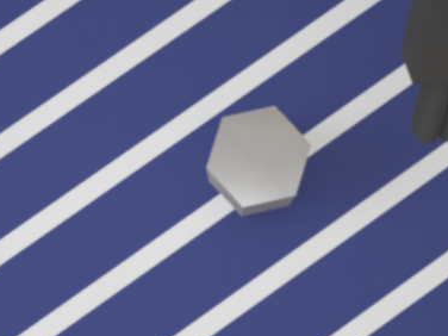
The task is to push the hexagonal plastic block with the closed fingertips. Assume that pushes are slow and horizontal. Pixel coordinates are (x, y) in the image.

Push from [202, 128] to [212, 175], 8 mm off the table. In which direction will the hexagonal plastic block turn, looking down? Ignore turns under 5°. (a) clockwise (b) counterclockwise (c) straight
b
